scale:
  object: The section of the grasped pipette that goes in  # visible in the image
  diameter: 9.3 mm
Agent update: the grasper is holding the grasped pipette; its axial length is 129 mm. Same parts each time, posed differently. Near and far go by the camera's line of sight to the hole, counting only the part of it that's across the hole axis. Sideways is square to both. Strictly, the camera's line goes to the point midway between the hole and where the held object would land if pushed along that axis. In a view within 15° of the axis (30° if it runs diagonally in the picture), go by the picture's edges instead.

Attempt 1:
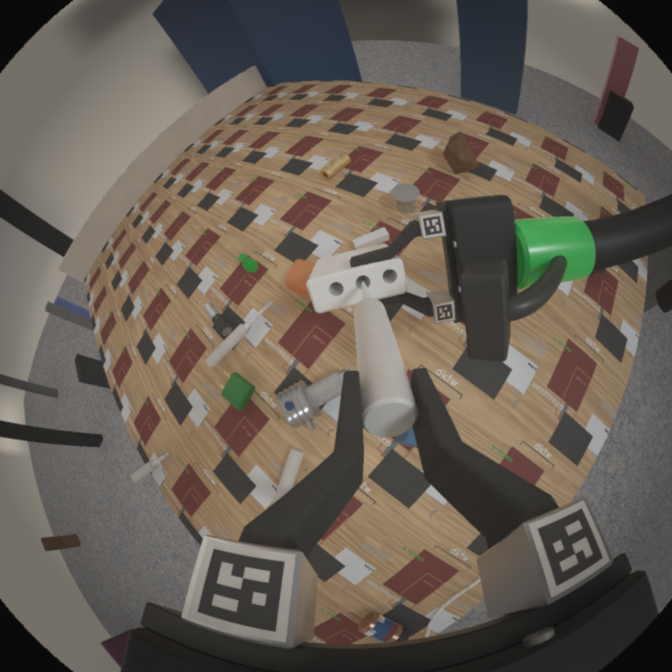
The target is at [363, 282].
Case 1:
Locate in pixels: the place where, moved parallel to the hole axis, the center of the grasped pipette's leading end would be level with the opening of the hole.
[363, 282]

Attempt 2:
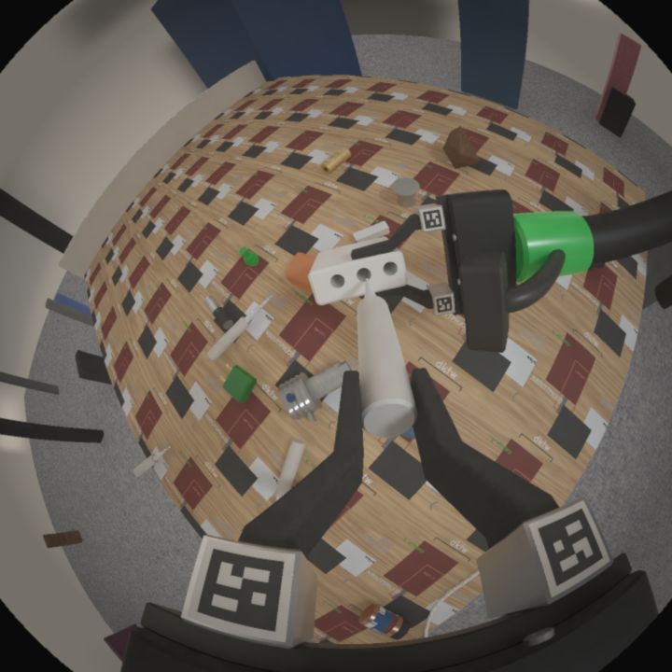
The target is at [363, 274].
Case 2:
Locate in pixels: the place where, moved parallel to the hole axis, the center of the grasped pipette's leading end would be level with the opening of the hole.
[366, 277]

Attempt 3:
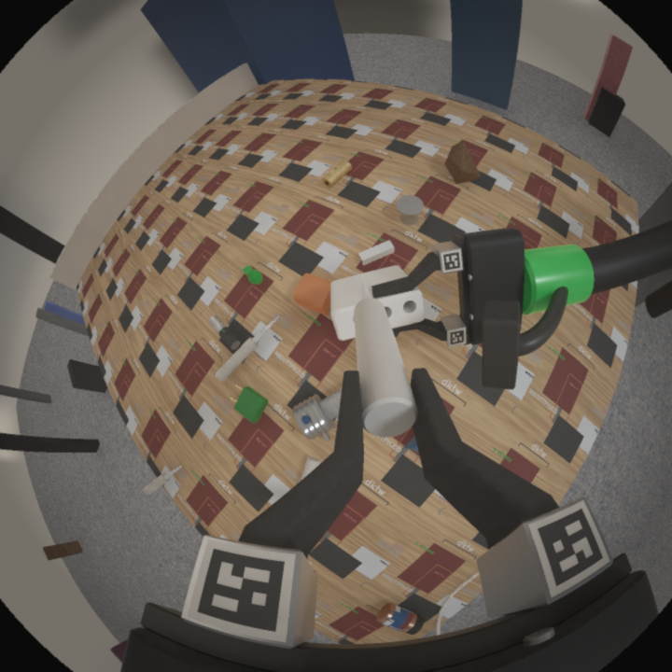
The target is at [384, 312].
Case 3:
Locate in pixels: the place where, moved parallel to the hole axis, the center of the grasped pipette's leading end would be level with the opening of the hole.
[363, 282]

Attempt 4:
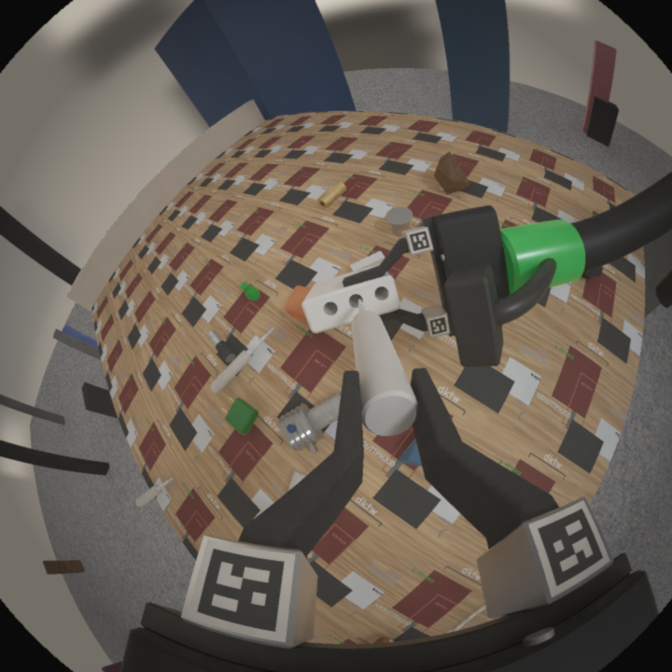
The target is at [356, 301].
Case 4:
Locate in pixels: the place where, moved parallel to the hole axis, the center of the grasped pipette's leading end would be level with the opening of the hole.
[359, 299]
